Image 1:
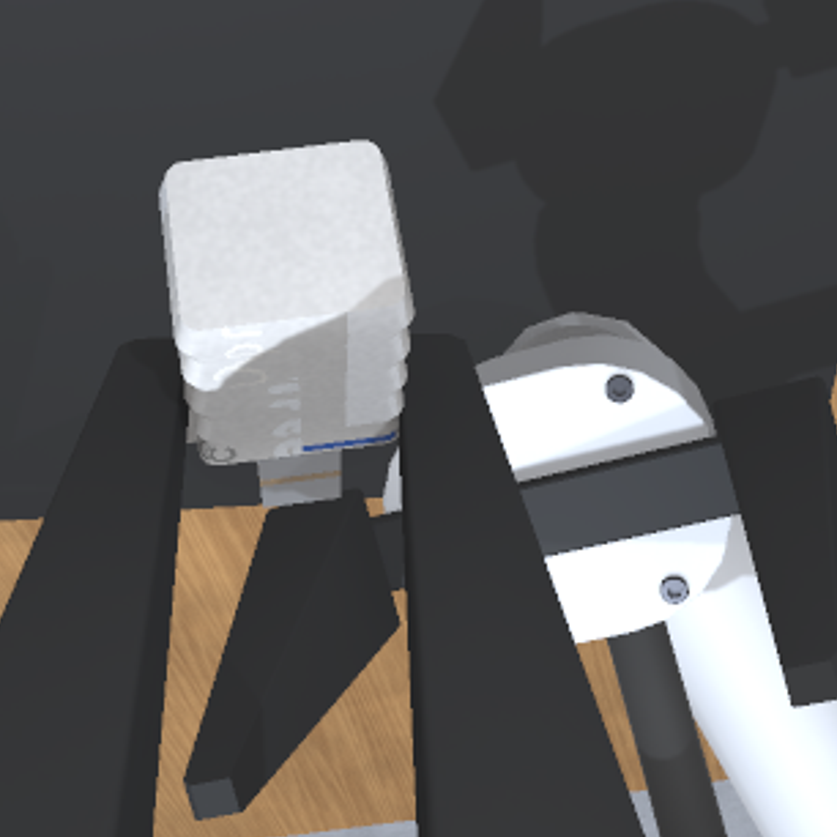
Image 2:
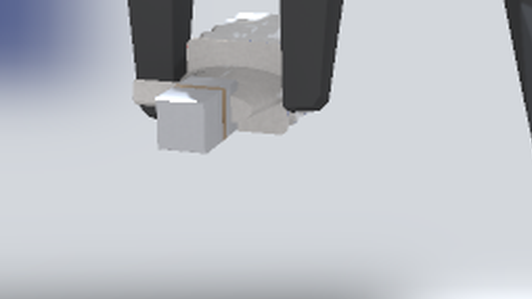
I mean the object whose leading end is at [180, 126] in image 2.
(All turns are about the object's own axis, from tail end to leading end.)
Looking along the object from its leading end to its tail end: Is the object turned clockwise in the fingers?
yes
